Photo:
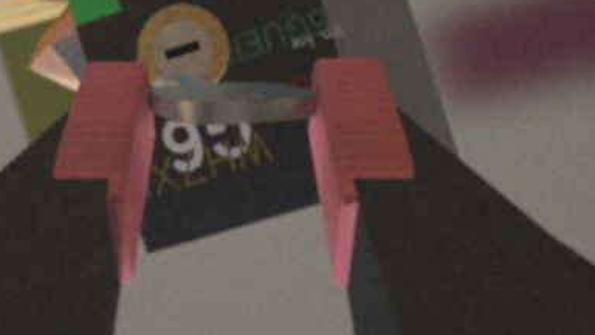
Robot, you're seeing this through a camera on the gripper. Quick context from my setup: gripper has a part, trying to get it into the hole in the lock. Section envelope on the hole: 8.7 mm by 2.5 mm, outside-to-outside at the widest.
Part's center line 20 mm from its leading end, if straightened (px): (147, 87)
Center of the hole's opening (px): (182, 50)

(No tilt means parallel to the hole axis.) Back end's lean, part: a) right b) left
a

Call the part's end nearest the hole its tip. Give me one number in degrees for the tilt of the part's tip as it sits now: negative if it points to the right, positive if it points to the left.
+25°

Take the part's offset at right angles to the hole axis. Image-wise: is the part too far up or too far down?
Too far down

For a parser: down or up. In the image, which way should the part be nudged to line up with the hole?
up

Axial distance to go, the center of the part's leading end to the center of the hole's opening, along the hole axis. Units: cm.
Can't tell exactly from nearly end-on: roughly 1.9 to 3.5 cm. A look from the side would help.

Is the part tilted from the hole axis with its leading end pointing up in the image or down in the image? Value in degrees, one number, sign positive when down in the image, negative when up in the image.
-2

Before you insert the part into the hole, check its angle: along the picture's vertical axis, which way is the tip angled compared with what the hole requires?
Up
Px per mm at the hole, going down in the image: 4.2
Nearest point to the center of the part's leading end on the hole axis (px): (168, 52)
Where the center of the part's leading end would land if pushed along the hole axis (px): (178, 73)
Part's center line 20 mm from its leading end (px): (199, 91)

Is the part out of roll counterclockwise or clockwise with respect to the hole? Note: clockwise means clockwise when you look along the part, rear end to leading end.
Clockwise
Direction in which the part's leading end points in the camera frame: [-0.33, -0.04, 0.94]
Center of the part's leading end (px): (163, 80)
